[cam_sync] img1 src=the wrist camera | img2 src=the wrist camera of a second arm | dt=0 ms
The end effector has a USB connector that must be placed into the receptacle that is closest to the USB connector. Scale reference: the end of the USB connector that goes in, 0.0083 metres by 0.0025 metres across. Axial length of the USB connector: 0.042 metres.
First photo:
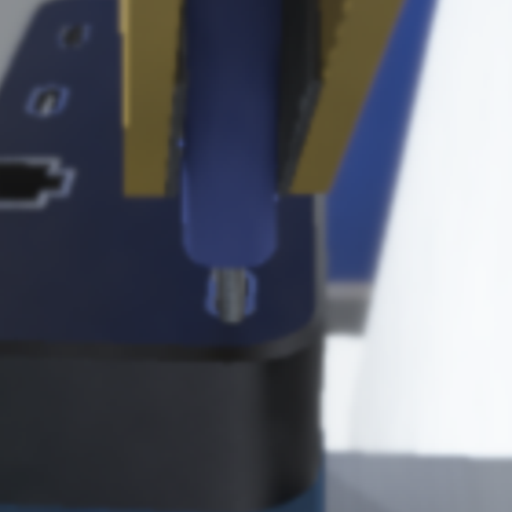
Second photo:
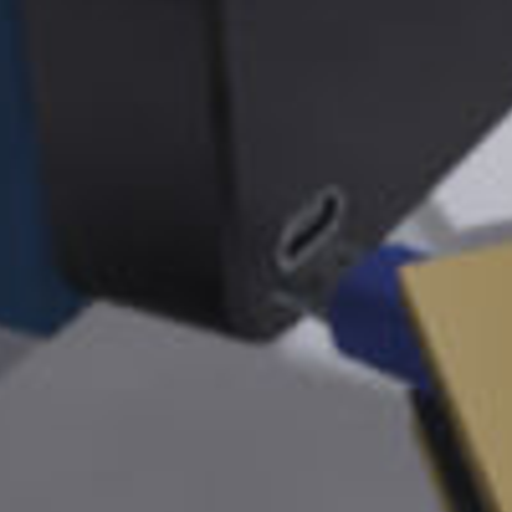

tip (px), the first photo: (229, 297)
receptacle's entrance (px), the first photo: (231, 293)
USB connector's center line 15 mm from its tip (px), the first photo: (229, 165)
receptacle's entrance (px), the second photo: (311, 227)
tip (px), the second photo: (301, 270)
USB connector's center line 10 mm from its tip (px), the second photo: (394, 309)
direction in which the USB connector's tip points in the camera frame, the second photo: [-0.82, -0.33, 0.46]
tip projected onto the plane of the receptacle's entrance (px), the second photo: (274, 262)
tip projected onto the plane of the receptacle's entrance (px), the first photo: (229, 322)

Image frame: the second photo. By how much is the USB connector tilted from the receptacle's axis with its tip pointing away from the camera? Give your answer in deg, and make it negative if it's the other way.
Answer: +7.9

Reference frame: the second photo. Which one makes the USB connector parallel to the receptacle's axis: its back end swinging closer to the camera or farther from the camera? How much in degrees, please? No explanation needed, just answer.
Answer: 7.9° farther

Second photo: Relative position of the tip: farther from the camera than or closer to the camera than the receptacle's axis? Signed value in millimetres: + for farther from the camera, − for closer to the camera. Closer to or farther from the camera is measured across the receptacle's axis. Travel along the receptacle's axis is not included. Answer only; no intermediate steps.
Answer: -4.9

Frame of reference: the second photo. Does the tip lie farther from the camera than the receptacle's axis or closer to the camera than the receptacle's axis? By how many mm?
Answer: 4.9 mm closer

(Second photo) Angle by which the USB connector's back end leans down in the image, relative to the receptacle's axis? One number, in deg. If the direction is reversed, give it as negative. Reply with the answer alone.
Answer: +5.7

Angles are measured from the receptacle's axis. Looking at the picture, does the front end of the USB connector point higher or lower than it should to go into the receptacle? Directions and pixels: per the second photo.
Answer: higher

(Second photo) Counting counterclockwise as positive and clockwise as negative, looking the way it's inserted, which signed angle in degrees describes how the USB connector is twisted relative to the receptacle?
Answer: 6.2°

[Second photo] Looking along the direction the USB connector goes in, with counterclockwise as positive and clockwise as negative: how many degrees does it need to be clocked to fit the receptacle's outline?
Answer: -6.2°

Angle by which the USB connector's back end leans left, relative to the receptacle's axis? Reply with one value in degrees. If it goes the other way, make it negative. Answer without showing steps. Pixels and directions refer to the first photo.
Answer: +0.5
